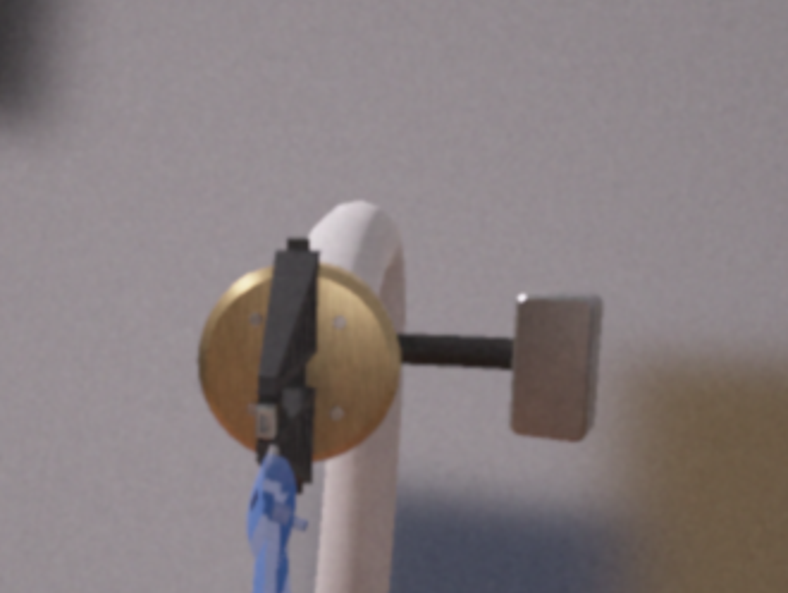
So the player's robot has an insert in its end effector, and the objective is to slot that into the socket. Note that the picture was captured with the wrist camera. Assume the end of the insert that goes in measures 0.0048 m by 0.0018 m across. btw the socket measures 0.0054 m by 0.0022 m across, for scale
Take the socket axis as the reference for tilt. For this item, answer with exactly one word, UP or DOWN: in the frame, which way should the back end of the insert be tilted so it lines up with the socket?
UP
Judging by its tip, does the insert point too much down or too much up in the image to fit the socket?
up
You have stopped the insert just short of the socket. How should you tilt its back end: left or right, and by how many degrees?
Left, 6°
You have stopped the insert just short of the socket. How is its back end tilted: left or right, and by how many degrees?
Right, 6°
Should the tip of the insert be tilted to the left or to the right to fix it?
The tip should be tilted to the right.
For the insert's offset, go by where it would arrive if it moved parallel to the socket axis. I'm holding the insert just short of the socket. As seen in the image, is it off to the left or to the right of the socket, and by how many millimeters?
To the right, 4.7 mm
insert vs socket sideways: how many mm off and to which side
4.7 mm, right
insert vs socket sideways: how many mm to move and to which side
4.7 mm, left
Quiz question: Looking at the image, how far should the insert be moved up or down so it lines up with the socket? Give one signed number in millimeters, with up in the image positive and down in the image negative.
+1.5 mm
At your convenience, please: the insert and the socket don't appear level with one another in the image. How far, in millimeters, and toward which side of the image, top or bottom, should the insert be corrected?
Toward the top, 1.5 mm
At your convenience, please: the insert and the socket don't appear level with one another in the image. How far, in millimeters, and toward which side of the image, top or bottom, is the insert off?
Toward the bottom, 1.5 mm
